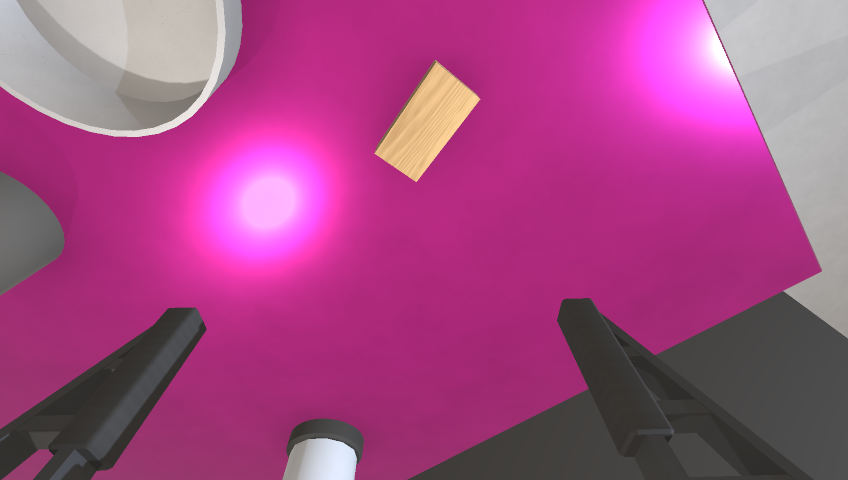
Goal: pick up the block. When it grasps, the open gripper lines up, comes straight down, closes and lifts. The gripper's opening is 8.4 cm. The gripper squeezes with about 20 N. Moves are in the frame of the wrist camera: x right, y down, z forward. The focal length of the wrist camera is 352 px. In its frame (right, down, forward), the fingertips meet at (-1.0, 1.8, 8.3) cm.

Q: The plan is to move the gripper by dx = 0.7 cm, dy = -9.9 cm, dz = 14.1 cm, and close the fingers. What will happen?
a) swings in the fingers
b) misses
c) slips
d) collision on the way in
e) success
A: e

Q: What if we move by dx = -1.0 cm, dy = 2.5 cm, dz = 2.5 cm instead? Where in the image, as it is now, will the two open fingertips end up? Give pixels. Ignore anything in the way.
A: (221, 380) and (493, 373)

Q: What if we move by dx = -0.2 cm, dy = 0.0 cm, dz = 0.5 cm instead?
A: (207, 313) and (541, 305)

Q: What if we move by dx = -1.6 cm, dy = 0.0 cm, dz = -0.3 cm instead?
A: (124, 321) and (492, 312)
